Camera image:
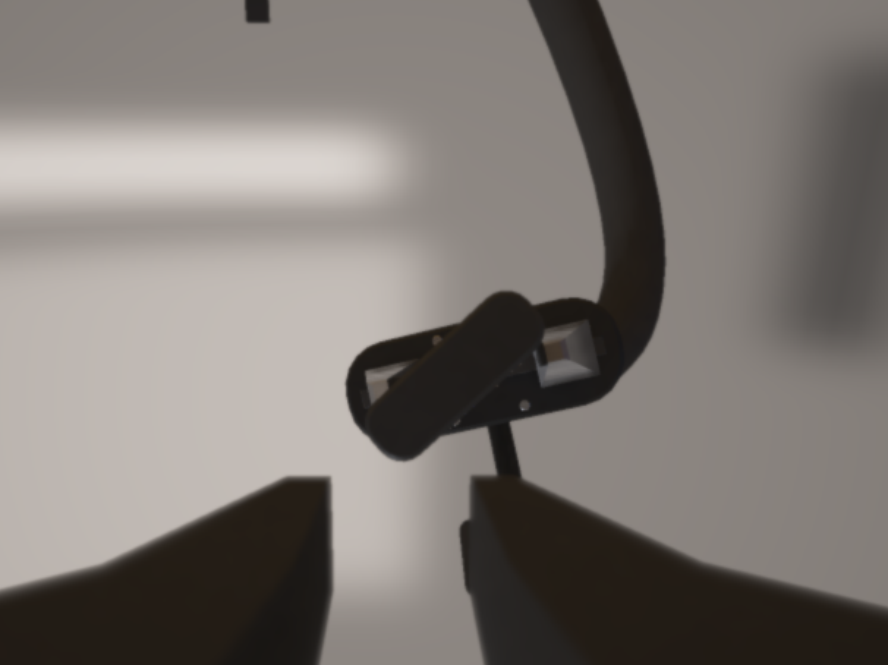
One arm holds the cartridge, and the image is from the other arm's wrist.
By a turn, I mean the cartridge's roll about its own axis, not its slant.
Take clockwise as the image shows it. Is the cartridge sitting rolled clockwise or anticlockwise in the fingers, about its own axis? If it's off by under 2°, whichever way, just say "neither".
Anticlockwise
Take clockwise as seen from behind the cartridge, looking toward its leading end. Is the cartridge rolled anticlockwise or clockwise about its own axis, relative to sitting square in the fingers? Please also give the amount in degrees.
Clockwise, 29.8°
